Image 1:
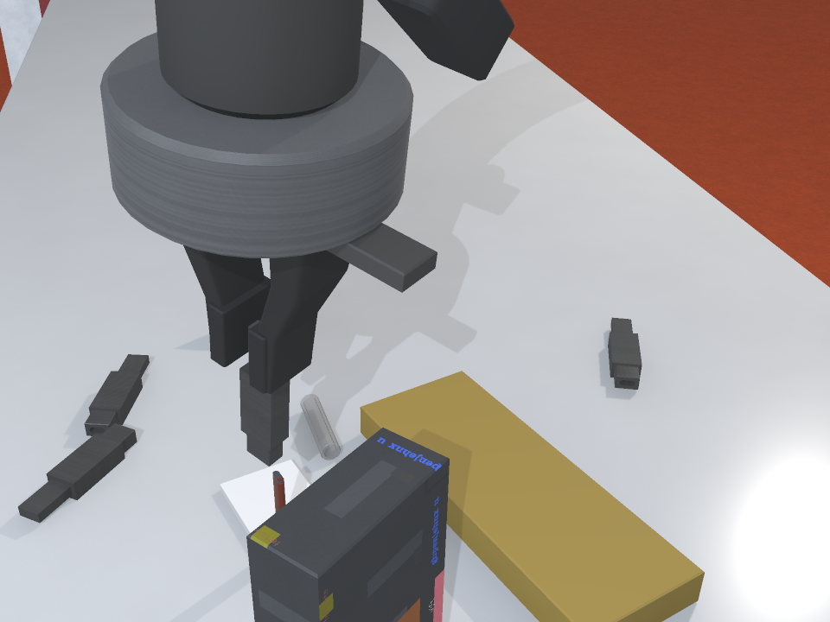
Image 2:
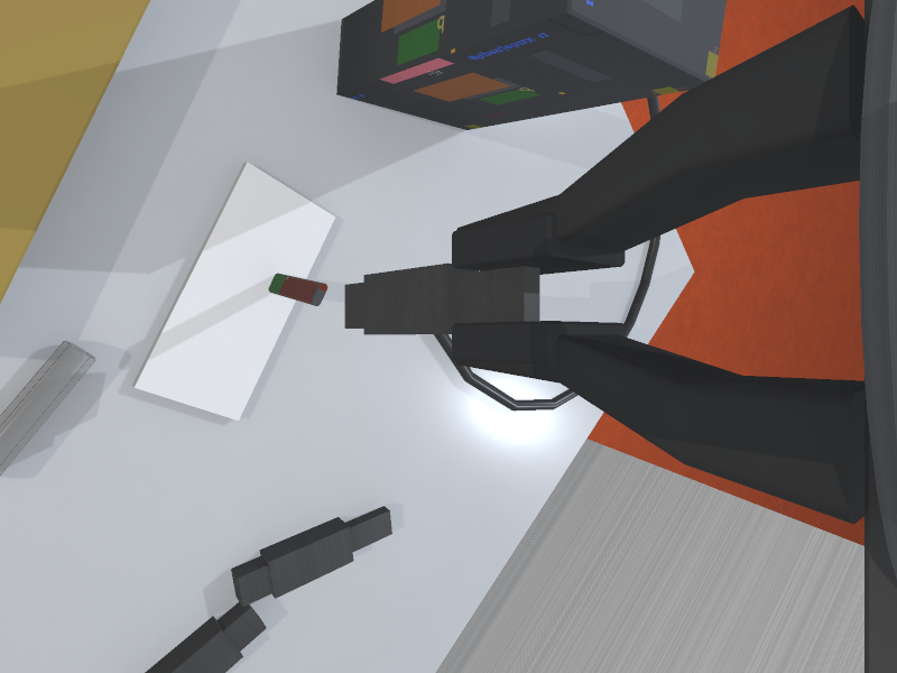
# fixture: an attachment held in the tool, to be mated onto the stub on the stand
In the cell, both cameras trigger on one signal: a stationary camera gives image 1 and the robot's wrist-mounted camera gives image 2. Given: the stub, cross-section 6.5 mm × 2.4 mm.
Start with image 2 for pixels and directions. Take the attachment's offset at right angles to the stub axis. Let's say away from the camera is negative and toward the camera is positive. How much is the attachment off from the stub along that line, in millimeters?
-4 mm

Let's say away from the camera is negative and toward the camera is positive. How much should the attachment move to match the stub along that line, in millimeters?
+4 mm

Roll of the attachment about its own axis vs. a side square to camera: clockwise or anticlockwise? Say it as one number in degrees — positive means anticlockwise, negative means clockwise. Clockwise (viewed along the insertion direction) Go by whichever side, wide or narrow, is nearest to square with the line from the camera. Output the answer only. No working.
-5.3

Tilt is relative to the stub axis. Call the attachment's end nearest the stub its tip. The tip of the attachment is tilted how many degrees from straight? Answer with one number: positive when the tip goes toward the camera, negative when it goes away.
+2.9°

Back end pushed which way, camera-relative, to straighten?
Toward the camera.

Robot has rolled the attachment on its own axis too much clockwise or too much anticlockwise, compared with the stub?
anticlockwise

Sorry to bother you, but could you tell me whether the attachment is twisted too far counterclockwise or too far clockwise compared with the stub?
Counterclockwise

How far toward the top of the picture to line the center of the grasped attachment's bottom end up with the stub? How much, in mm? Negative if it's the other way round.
+1
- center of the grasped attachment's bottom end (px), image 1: x=264, y=453
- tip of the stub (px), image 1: x=278, y=476
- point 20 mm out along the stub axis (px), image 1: x=275, y=431
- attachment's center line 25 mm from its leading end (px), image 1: x=264, y=402
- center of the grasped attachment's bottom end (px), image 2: x=355, y=307
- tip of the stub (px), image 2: x=320, y=294
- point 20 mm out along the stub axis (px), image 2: x=356, y=304
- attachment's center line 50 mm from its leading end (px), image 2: x=503, y=296
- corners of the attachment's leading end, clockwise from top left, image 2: x=343, y=284, x=367, y=286, x=367, y=328, x=343, y=328
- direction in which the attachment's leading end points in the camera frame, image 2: [-0.67, 0.00, 0.74]
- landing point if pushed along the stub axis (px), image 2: x=334, y=301
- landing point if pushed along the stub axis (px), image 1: x=266, y=480

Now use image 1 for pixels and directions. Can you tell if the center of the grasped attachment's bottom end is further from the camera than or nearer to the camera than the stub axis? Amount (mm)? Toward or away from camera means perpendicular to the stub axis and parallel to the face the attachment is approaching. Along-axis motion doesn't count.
nearer, 2 mm

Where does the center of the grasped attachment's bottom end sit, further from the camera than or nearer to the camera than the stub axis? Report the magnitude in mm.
nearer, 2 mm
